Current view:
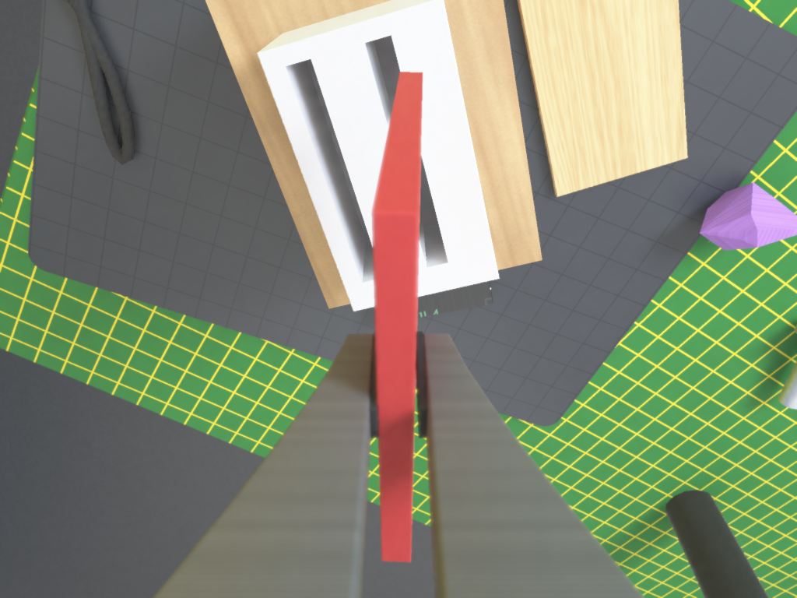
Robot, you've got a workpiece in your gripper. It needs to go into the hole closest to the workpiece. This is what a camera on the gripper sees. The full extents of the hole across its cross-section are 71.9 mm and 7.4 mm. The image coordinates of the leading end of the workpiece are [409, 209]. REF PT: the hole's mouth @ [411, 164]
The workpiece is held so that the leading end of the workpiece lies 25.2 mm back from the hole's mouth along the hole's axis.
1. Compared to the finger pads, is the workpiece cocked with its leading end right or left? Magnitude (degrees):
3° right
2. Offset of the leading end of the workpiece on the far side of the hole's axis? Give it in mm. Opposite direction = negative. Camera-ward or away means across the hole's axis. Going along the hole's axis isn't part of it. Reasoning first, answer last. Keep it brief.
Leading end at [409, 209], hole at [411, 164]
Gap along the axis ≈ 25.2 mm
Pushed straight in, it lands at [408, 176]
Its miss has a component of 12.0 px away from the camera
Scale that way ≈ 3.18 px/mm
Offset = 12.0 / 3.18 = 3.8 mm
Answer: +3.8
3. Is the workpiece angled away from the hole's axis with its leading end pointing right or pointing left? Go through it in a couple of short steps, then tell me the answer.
Leading end at [409, 209]
50 mm back along its center line: [402, 316]
If it were straight, that would be at [414, 313]
The difference has a component of 11.4 px left
At about 5.18 px/mm, that's 11.4 / 5.18 = 2.2 mm
Its rear end leans asin(2.2 / 50) = 3° that way, so its leading end points right
Answer: Right
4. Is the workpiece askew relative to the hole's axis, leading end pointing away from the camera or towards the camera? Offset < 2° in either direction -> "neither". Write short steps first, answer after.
If it were straight, the workpiece would be seen about 23° from end-on
It's seen about 24° from end-on
Its rear end leans 24 - 23 = 1° away from the camera, so its leading end points towards the camera
Answer: neither
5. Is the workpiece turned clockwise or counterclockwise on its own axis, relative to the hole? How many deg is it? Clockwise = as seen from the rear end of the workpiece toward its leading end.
15° clockwise
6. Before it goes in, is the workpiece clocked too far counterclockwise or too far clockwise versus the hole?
clockwise
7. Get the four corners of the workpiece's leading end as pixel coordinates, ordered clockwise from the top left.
[400, 71], [423, 71], [417, 316], [399, 316]
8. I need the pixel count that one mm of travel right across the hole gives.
3.3
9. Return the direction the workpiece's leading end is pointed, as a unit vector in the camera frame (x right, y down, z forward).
[0.04, -0.55, 0.84]
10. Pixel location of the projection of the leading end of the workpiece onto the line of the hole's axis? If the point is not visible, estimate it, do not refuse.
[412, 196]
